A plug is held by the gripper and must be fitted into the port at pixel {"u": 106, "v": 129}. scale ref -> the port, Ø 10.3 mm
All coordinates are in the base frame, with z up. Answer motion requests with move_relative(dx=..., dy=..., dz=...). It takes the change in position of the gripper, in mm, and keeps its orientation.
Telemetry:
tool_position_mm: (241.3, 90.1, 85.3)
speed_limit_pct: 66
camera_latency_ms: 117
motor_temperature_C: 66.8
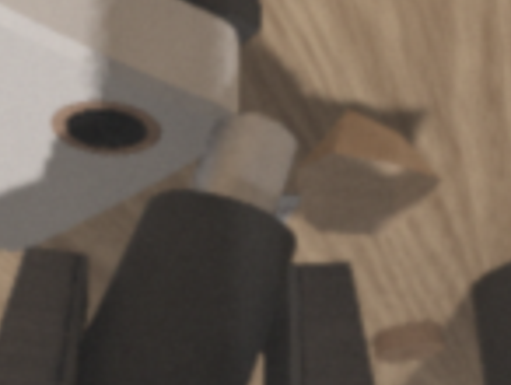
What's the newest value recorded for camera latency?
117 ms
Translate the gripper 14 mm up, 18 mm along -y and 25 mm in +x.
move_relative(dx=25.0, dy=-18.0, dz=14.0)
